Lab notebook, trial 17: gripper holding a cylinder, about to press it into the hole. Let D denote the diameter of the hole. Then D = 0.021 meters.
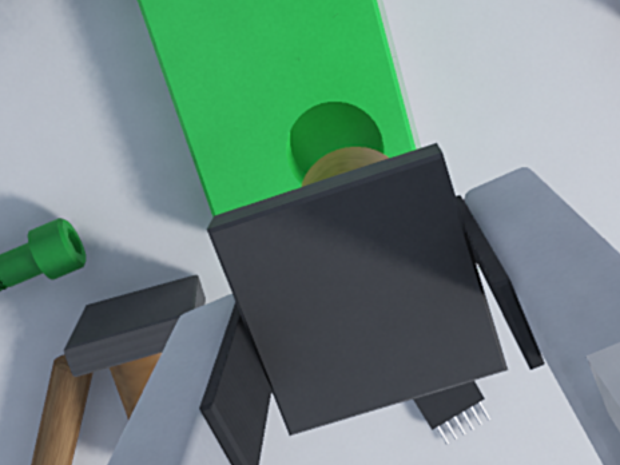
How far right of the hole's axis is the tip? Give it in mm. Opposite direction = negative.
4
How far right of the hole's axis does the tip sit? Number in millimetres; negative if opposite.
4
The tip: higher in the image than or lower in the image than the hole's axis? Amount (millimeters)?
2 mm lower
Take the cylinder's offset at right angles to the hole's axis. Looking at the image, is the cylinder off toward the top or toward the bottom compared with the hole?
It's off toward the bottom of the image.
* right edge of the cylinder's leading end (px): [399, 200]
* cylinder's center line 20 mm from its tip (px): [357, 232]
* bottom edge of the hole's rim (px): [335, 197]
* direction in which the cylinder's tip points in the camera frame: [-0.01, -0.30, 0.95]
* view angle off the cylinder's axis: 14°
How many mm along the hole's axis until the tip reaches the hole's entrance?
Hard to tell from nearly end-on: roughly 28 to 47 mm. A look from the side would settle it.
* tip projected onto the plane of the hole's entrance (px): [352, 158]
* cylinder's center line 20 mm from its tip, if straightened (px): [357, 232]
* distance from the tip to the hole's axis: 4 mm
